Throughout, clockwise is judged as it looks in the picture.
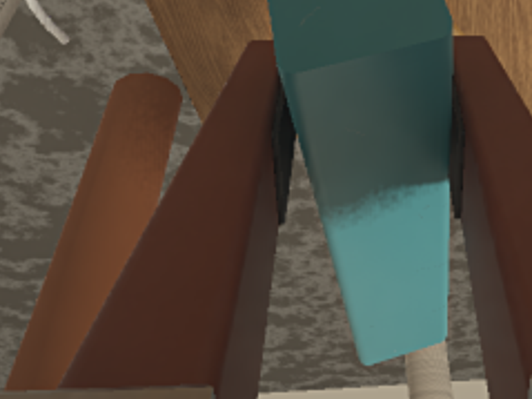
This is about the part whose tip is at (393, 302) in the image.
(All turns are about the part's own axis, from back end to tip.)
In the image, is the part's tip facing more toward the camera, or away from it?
away
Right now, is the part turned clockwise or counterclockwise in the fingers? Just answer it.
counterclockwise
